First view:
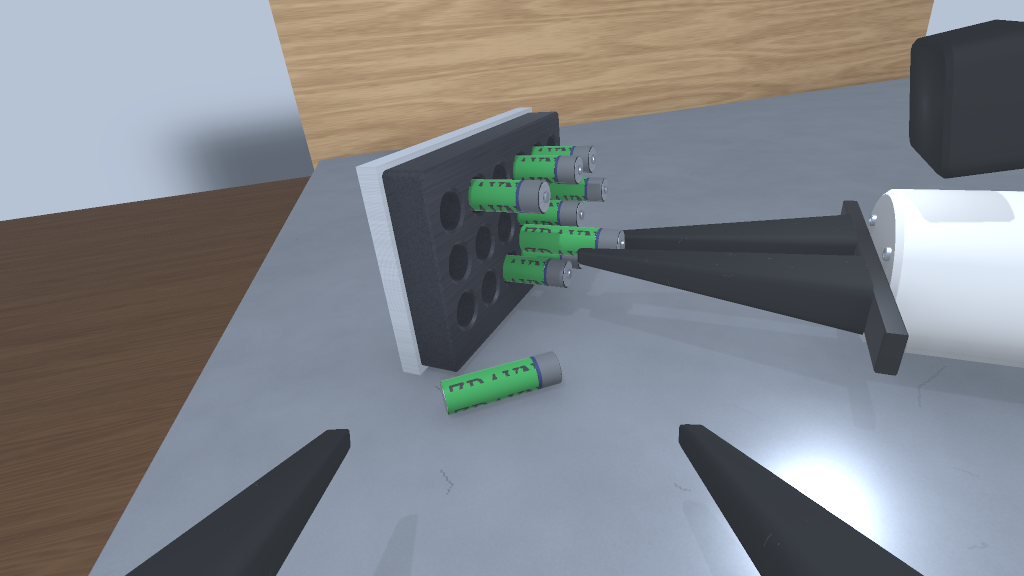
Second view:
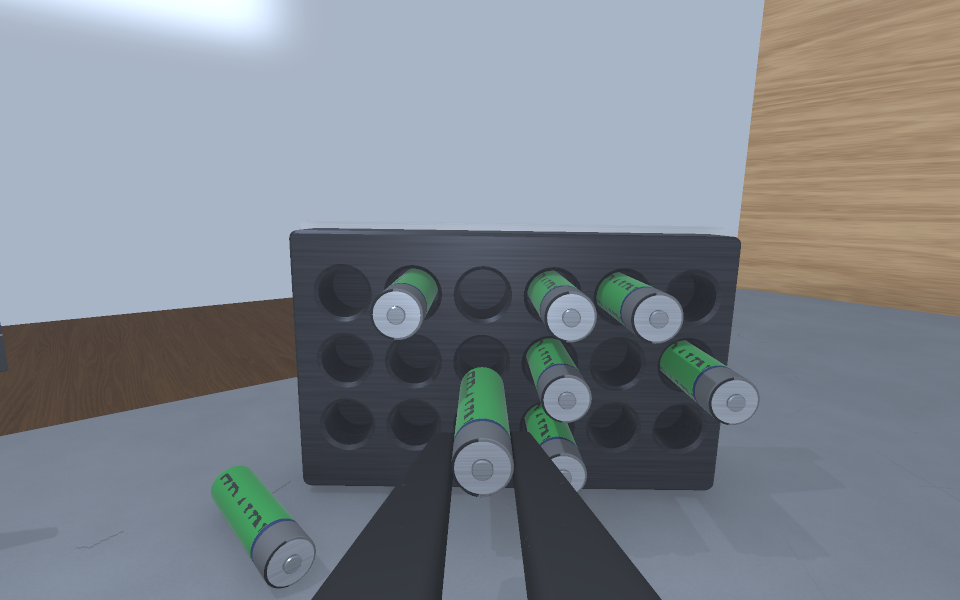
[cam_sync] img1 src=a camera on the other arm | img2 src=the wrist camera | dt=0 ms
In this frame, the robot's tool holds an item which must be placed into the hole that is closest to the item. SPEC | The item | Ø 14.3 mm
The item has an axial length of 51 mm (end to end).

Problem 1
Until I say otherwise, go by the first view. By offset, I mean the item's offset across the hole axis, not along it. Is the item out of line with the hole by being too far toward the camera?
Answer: No
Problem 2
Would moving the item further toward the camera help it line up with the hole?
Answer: Yes
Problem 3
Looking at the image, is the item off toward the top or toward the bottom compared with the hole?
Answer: It's off toward the bottom of the image.
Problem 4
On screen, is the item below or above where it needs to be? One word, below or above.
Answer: below
